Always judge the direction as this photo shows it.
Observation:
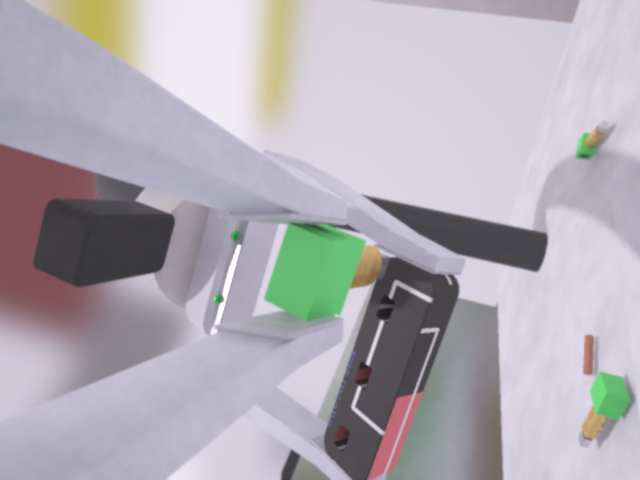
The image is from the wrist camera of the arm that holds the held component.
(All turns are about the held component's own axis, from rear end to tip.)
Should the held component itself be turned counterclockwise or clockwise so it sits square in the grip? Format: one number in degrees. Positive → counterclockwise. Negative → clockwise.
19
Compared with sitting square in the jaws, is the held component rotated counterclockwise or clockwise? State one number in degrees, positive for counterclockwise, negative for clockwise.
-19
